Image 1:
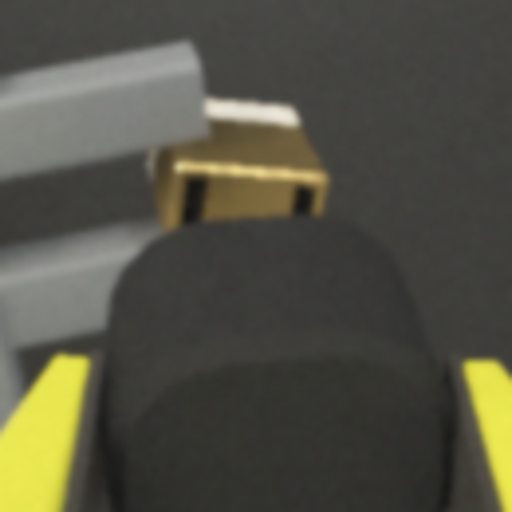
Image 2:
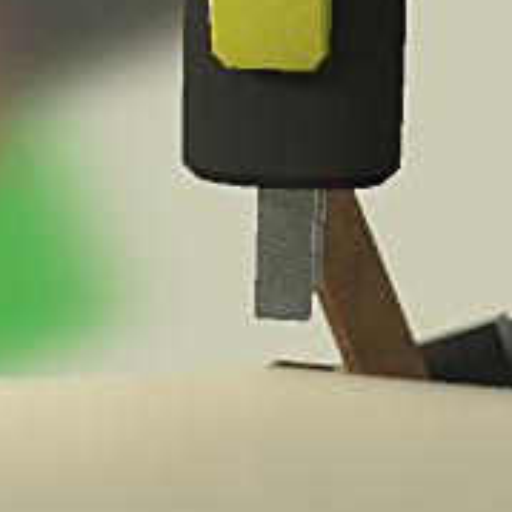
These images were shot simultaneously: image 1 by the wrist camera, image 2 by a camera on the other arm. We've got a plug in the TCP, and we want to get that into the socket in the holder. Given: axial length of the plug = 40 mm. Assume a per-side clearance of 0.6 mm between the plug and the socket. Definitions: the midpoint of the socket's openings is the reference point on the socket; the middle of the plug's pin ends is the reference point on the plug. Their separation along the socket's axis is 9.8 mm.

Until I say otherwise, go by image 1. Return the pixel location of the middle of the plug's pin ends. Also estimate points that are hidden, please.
(243,248)

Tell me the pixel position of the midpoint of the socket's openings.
(247,211)

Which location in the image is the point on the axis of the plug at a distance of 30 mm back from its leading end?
(272,406)

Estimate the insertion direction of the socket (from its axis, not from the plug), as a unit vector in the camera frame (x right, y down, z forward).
[-0.14, -0.27, 0.95]

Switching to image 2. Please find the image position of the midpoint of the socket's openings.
(291,379)

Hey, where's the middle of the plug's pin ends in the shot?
(289,304)

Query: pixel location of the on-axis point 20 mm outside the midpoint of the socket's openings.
(295,217)

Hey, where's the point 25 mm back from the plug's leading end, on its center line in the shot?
(296,93)

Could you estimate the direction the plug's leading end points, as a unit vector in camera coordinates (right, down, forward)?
[-0.02, 0.99, 0.12]

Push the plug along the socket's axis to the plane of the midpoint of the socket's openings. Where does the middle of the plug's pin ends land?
(287,383)

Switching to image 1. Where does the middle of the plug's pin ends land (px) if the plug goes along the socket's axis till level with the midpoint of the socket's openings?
(230,211)

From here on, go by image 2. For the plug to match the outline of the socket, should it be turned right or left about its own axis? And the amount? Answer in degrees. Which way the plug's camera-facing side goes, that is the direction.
Left, 10°

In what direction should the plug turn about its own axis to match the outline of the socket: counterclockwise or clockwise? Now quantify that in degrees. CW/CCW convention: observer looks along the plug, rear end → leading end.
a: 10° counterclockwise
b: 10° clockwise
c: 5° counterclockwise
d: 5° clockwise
b

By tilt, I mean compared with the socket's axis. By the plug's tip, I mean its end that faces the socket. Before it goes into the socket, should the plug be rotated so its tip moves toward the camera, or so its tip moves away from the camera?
It should be rotated so its tip moves toward the camera.

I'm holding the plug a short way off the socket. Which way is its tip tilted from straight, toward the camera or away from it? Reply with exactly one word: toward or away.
away

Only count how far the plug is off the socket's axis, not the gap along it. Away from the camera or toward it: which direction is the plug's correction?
Away from the camera.

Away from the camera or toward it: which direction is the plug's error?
Toward the camera.

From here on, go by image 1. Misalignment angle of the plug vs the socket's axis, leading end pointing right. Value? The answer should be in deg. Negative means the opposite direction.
4
